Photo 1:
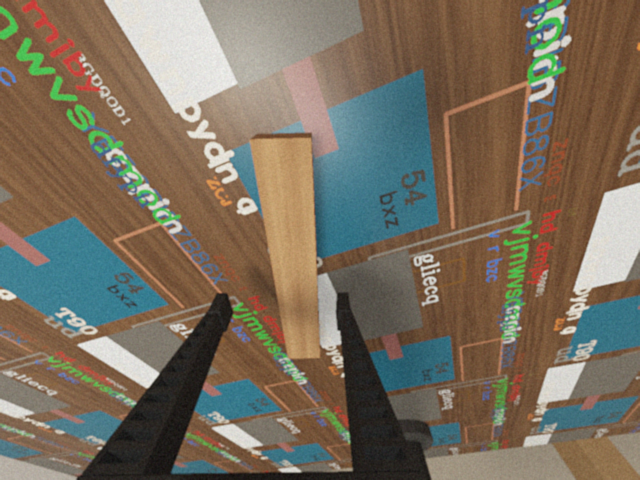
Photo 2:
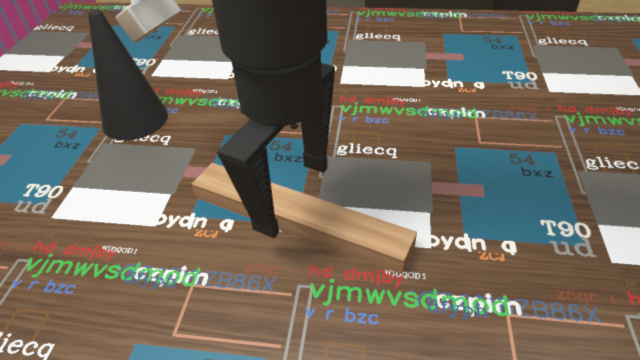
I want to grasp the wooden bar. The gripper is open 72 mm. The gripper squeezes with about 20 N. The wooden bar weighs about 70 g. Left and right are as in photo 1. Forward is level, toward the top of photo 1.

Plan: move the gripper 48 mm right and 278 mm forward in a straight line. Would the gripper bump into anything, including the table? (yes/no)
yes
